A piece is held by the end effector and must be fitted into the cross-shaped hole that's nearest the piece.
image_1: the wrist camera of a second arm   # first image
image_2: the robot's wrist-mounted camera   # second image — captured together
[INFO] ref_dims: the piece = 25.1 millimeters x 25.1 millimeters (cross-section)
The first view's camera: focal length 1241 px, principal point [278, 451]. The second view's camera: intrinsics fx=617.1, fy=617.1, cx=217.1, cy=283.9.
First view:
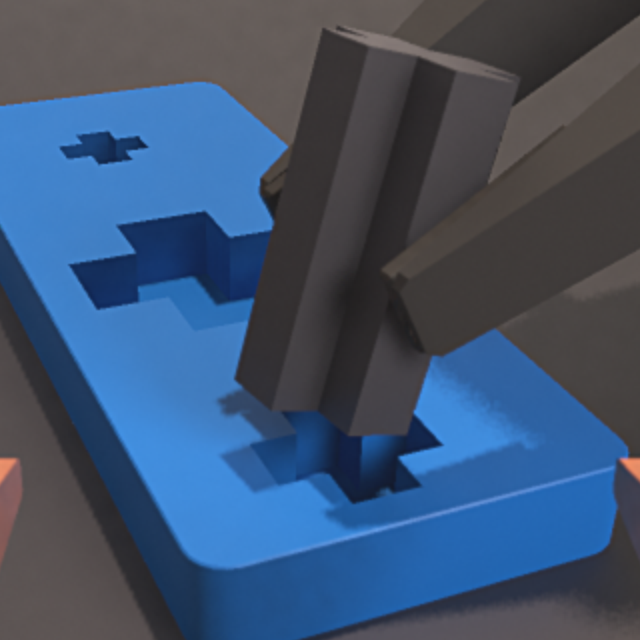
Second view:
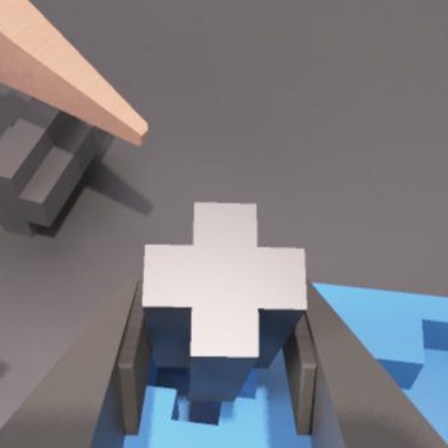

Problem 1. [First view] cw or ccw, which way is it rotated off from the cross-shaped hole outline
ccw
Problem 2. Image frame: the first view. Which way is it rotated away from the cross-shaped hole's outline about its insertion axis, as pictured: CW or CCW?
CCW
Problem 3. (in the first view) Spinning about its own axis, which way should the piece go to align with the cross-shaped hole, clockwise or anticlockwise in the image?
It should go clockwise.
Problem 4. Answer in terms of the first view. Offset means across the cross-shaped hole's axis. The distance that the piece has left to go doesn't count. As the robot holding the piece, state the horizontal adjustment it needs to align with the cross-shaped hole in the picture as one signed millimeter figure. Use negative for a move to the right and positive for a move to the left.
-3 mm
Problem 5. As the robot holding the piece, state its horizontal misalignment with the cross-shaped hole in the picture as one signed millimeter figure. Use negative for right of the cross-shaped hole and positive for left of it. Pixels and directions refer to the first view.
+3 mm
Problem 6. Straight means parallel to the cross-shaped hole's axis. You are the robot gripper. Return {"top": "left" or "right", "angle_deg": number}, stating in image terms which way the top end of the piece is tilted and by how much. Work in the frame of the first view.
{"top": "right", "angle_deg": 12.5}
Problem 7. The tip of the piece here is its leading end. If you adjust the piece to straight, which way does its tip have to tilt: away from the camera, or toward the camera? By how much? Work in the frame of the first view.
Away from the camera, 12.4 degrees
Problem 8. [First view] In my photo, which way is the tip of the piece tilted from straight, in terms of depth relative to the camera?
Toward the camera
